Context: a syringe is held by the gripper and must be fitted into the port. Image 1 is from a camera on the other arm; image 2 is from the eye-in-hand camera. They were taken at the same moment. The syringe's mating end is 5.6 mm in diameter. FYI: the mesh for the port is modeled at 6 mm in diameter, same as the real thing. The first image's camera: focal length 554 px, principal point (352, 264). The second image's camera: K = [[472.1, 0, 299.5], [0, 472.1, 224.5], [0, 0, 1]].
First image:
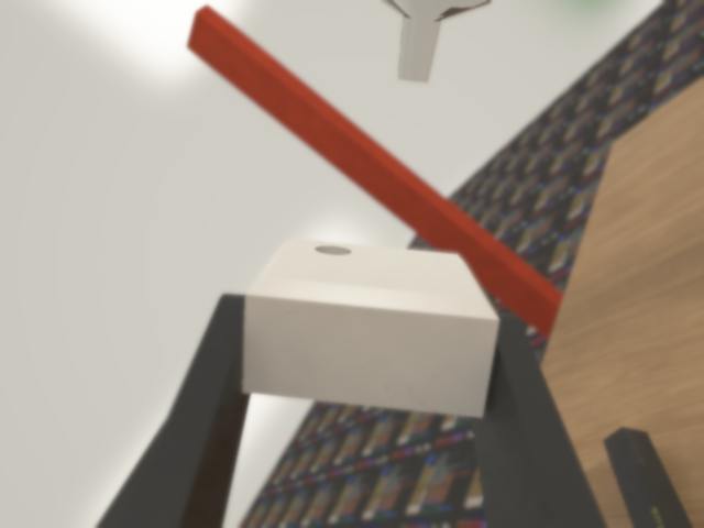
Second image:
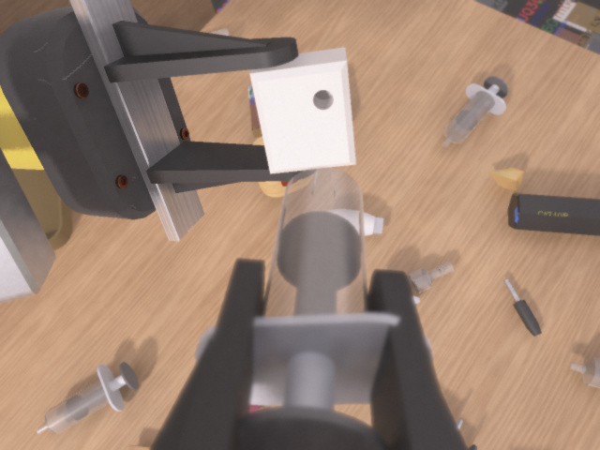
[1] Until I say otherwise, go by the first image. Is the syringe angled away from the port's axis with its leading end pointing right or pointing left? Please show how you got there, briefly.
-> Leading end at (412, 81)
10 mm back along its center line: (423, 7)
If it were straight, that would be at (420, 7)
The difference has a component of 2.4 px right
At about 7.03 px/mm, that's 2.4 / 7.03 = 0.3 mm
Its tail end leans asin(0.3 / 10) = 2° that way, so its leading end points left
So: Left
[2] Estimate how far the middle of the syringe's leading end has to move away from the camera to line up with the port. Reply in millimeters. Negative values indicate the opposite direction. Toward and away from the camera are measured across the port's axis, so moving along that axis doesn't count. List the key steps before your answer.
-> The first image: leading end at (412, 81), port at (333, 250)
The second image: leading end at (324, 174), port at (323, 100)
Let g be the gap along the axis, d the offset away from the first image's camera, and s the offset to the right in the first image
s ≈ 9.6 mm
In the first image it looks 25.8 mm out along the axis: 0.97 g + 0.24 d - 0.01 s = 25.8
In the second image it looks 0.5 mm across the axis (right is positive): 0.99 d + 0.12 s = 0.5
Solving: g = 26.9 mm, d = -0.7 mm
So: 0.7
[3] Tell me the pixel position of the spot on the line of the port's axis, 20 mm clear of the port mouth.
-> (344, 123)
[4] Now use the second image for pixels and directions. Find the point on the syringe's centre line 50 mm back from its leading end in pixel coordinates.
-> (314, 328)
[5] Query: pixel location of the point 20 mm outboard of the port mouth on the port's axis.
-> (323, 128)
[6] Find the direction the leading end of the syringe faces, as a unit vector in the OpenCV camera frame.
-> [0.08, -0.60, 0.79]
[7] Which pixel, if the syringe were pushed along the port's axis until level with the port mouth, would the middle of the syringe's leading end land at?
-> (324, 131)
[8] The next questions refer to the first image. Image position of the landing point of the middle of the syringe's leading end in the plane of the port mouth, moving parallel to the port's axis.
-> (392, 257)
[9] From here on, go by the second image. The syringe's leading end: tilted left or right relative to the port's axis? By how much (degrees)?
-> Right, 2°
